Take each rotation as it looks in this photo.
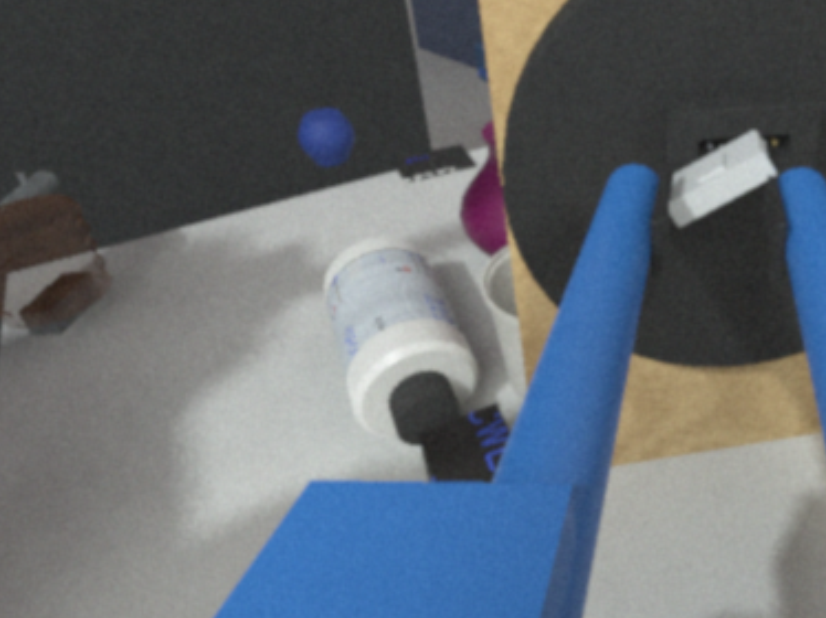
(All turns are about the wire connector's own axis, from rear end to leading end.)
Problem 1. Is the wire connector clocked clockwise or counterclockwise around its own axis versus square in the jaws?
Counterclockwise
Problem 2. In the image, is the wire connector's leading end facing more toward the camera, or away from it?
Away
